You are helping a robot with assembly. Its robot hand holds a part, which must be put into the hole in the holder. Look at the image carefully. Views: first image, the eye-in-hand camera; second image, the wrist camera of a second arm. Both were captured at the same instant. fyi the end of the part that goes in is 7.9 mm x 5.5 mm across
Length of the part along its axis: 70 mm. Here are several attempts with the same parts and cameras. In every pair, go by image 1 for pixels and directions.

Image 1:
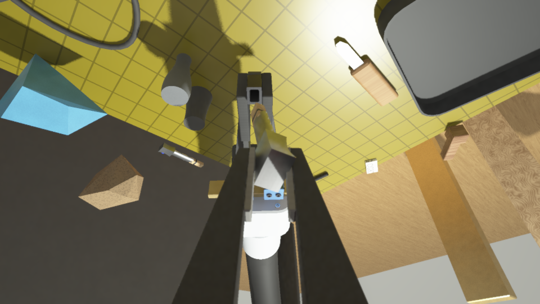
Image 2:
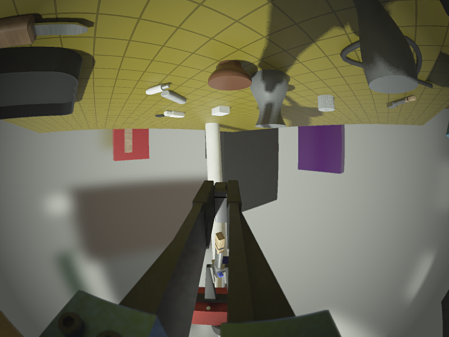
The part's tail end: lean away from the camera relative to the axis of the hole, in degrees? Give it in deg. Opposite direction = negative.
-12

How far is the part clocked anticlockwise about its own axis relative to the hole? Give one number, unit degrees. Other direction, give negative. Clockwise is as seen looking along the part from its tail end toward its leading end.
-26
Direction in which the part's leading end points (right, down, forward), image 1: [-0.12, -0.42, 0.90]
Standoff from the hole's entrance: 17.9 mm

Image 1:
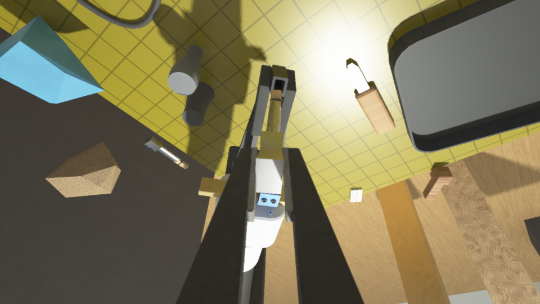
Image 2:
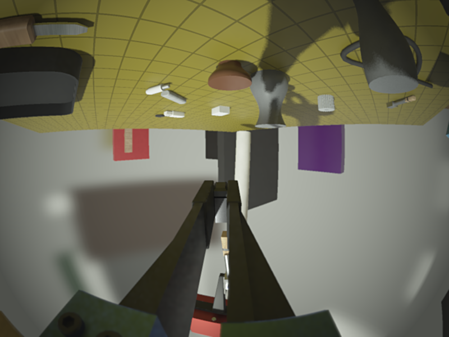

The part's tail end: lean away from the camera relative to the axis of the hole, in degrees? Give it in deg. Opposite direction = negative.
0

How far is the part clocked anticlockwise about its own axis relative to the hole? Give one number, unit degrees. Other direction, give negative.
+7
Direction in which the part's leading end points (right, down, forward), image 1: [0.05, -0.54, 0.84]
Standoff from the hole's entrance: 15.1 mm

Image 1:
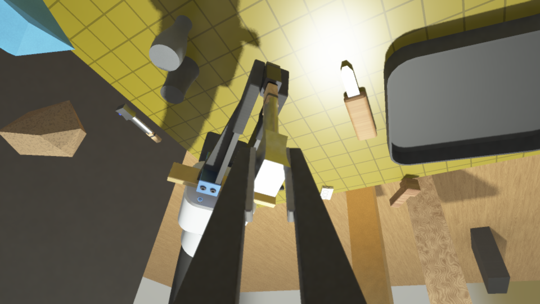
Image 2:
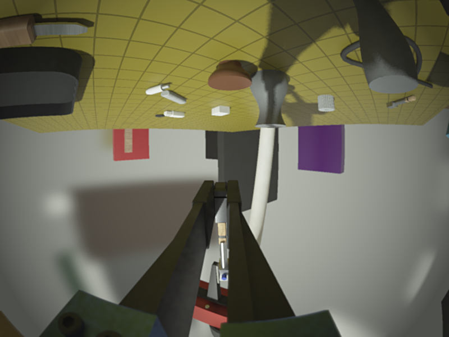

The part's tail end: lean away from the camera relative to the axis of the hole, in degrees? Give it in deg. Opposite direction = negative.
0

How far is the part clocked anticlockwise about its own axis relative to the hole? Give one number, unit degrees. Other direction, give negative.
0
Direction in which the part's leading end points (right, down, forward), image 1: [0.00, -0.59, 0.80]
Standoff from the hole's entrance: 1.9 mm

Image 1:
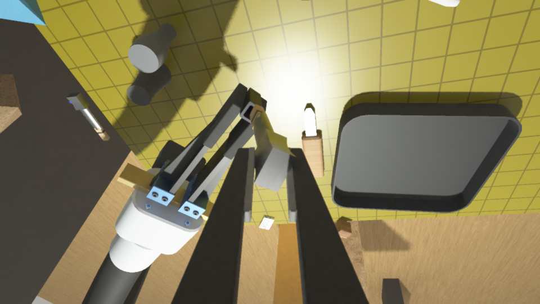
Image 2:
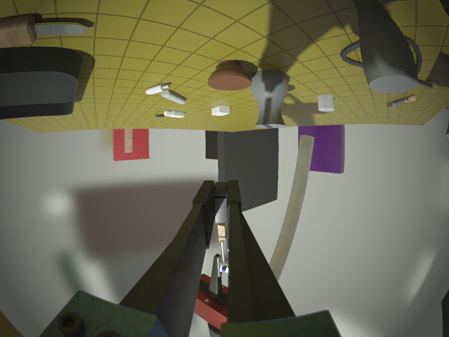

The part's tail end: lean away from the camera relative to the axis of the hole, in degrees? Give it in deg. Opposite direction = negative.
-8

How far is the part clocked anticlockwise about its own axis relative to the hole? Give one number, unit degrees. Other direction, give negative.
+8
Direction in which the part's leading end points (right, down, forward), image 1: [-0.13, -0.40, 0.91]
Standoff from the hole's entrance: 8.3 mm
